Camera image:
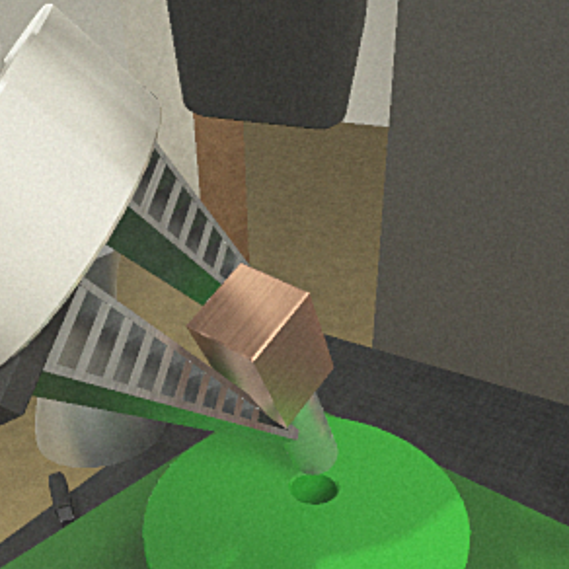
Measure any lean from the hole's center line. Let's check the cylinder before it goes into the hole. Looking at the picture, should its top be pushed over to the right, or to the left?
Right

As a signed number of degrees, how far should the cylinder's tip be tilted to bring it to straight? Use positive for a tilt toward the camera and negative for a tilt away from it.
+26°
